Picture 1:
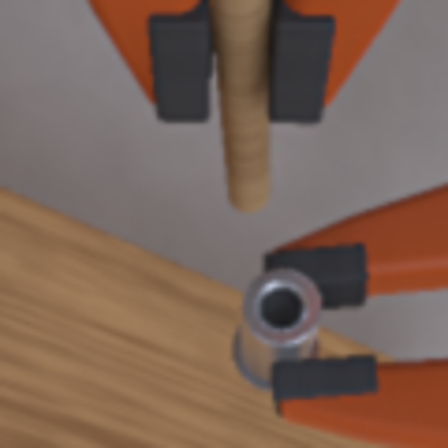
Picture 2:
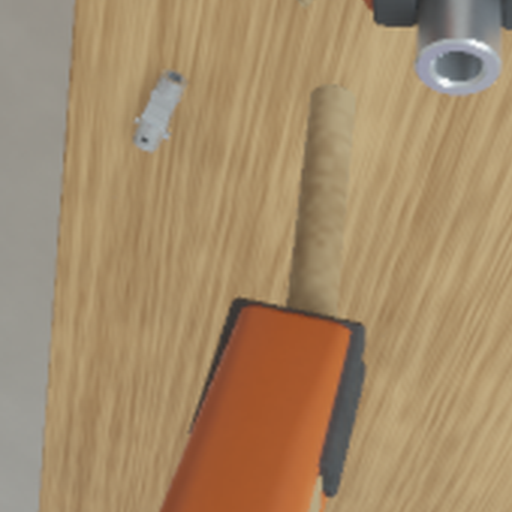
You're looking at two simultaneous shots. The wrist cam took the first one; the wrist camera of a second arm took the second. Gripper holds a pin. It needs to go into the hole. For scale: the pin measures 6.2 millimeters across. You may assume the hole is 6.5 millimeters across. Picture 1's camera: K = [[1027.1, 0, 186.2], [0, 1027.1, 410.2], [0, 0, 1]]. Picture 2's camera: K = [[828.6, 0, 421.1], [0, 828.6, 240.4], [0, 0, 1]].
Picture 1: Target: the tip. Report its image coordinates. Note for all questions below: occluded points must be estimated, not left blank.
(248, 194)

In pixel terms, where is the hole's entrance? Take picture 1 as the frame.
(281, 306)

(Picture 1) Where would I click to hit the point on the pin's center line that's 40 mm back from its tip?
(241, 47)

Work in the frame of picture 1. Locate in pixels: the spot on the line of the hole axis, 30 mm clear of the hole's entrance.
(293, 228)

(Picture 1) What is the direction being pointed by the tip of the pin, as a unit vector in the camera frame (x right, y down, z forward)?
[0.08, 0.19, 0.98]

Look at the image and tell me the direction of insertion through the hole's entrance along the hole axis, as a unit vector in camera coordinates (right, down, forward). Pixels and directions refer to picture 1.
[0.05, 0.20, 0.98]

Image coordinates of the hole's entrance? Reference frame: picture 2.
(457, 70)

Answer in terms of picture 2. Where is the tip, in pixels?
(333, 96)

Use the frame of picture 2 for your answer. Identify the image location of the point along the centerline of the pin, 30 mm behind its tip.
(312, 302)

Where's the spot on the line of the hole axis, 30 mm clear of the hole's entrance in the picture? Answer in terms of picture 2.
(450, 276)

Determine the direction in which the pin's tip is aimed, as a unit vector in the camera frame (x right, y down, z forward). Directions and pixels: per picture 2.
[0.04, -0.91, 0.42]

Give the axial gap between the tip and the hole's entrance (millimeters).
2.1 mm

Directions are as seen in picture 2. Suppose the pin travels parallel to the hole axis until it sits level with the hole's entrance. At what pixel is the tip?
(334, 84)

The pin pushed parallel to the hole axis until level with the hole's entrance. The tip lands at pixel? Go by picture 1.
(248, 200)

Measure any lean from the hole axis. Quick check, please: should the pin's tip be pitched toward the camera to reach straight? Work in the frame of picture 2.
No

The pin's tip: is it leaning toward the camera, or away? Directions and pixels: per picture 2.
toward

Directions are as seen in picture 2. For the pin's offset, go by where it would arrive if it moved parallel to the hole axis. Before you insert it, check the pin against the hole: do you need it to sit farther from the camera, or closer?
Closer

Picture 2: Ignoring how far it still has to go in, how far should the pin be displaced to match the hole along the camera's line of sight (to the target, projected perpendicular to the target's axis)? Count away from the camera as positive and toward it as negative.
-5.3 mm
